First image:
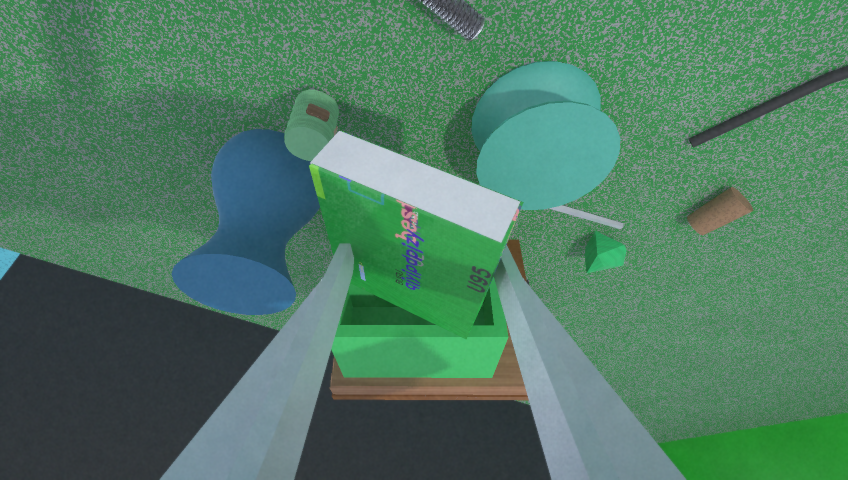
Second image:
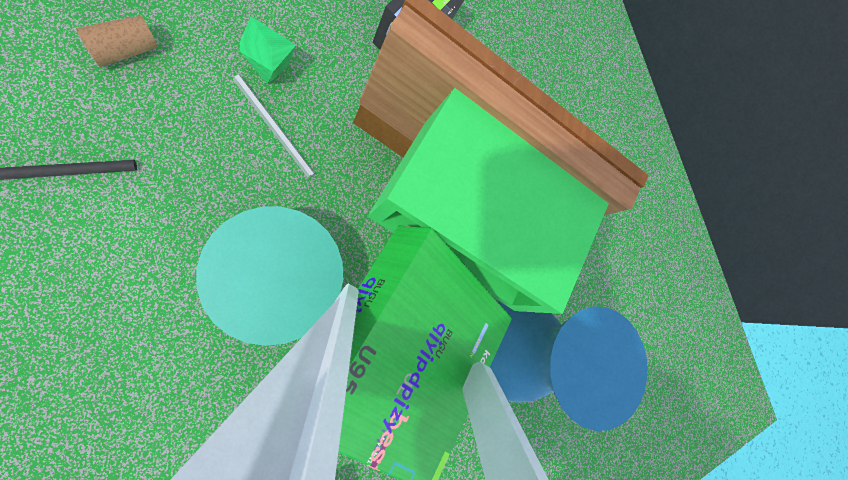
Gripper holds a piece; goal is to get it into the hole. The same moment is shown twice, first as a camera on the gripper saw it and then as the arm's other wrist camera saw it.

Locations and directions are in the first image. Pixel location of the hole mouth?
(417, 302)

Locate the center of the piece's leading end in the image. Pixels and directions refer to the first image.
(409, 291)

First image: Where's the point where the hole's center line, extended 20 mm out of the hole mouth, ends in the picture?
(416, 281)

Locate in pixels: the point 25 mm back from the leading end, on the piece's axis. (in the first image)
(410, 267)

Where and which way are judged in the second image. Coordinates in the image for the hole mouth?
(460, 262)

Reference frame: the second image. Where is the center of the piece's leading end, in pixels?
(459, 274)

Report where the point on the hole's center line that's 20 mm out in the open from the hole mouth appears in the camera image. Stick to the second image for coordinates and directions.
(439, 303)

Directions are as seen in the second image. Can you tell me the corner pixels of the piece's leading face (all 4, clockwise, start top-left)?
(400, 224), (431, 227), (510, 316), (480, 309)

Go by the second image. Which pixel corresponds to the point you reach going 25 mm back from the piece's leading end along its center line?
(433, 323)

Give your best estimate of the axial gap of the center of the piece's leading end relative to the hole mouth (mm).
3.2

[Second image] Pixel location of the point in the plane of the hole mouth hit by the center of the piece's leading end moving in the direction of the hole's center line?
(462, 268)

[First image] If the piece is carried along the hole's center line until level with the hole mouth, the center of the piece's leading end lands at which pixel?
(409, 295)

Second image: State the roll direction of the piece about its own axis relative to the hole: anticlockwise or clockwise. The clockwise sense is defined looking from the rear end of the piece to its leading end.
clockwise

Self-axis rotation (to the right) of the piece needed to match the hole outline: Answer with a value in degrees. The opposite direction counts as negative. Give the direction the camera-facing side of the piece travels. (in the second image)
-26.2

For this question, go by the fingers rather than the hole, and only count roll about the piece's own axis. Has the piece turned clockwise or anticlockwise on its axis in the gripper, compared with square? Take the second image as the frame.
clockwise

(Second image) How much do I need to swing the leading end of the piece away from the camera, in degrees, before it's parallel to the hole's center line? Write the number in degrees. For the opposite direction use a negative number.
-5.1

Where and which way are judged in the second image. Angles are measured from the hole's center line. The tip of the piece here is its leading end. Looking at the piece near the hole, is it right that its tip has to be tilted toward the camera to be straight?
Yes

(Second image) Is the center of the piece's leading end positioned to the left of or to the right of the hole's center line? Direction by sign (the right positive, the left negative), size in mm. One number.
2.0

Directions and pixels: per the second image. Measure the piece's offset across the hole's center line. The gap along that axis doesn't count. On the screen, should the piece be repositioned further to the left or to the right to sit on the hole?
It should be repositioned further to the left.

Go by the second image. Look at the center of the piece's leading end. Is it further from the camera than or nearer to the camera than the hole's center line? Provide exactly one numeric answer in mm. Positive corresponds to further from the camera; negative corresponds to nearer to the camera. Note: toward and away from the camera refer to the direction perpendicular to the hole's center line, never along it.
5.6

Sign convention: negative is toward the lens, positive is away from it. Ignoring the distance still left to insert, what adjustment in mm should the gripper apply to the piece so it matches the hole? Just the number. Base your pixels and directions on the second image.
-5.6

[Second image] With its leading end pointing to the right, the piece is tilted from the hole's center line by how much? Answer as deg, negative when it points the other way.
1.0

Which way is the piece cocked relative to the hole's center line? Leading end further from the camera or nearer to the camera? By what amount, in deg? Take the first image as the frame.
4.6 degrees further

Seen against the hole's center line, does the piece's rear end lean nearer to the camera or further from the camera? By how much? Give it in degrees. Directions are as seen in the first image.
4.6 degrees nearer
